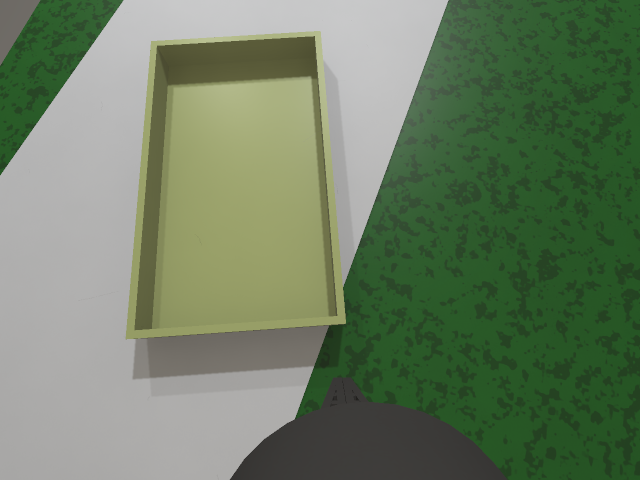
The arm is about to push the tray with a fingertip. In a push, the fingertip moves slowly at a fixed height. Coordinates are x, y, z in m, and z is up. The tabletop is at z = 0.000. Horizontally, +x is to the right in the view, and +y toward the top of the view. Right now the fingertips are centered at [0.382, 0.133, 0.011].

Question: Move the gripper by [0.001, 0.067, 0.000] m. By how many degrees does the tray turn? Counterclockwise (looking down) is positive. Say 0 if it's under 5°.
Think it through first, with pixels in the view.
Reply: The push goes from [342, 384] to [340, 253].
In the view, it goes mostly up.
The center of mass is at [242, 176]. Projected to the push's height, it's at [240, 172].
The push's line passes right of the center of mass.
Pushing up, right of the center of mass, turns it counterclockwise.
Answer: 11

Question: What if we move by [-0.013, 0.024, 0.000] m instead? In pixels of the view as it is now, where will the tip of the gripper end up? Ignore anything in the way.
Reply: [315, 335]

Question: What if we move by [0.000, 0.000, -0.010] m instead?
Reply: [340, 381]

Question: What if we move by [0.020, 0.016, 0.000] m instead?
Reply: [379, 351]

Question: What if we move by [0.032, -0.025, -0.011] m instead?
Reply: [404, 432]
